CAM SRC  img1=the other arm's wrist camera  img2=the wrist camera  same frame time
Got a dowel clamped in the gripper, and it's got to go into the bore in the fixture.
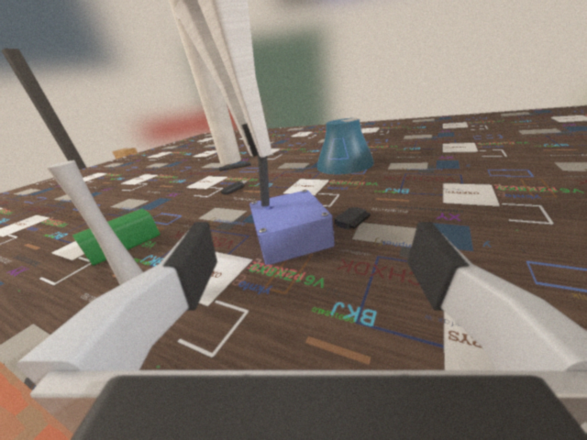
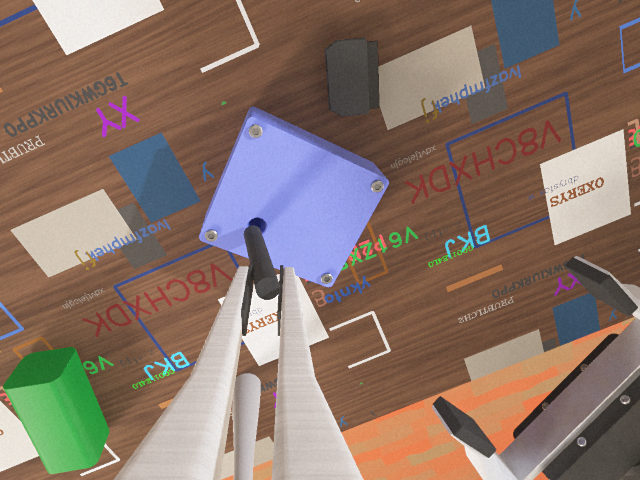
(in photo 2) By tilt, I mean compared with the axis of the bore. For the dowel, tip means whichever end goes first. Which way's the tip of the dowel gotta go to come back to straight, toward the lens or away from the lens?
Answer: Toward

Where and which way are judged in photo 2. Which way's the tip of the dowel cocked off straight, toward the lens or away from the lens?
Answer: Away

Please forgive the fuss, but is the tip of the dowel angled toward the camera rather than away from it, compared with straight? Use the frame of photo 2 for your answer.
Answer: No

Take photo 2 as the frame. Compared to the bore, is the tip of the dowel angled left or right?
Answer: Left.

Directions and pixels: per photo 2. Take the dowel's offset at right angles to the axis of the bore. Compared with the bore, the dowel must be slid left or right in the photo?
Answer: Right

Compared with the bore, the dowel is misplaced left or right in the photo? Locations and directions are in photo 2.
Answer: Left

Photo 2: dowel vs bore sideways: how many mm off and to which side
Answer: 2.1 mm, left

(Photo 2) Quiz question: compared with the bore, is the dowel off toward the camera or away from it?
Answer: Away from it

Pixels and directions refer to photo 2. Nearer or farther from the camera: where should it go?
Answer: nearer

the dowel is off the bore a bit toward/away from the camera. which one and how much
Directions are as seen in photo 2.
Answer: away, 2.8 mm
